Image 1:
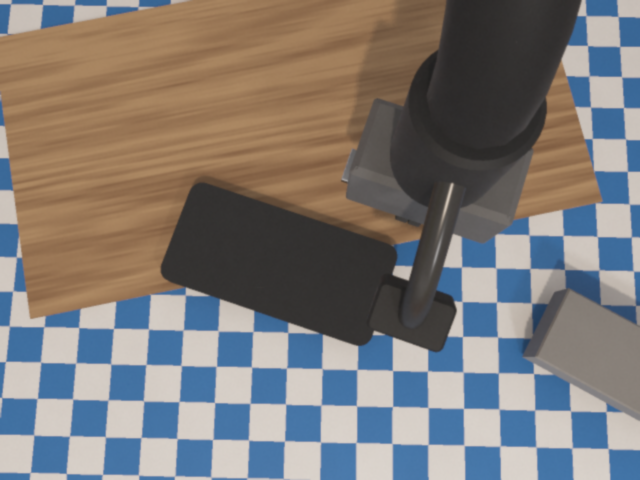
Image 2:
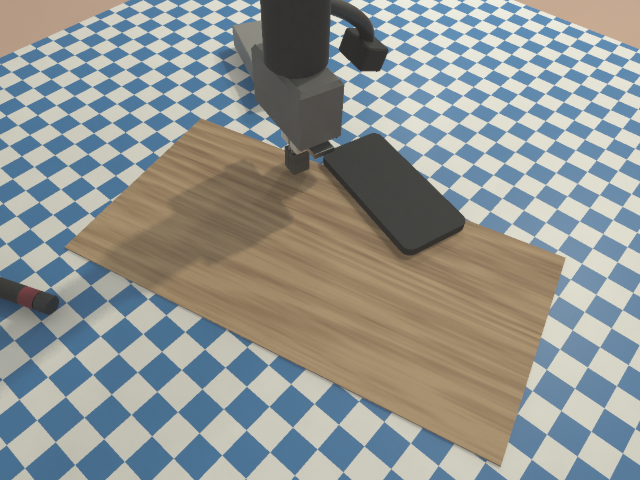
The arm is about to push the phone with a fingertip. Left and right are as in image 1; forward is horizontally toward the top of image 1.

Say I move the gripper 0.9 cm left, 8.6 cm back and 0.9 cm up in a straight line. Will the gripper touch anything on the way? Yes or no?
Yes
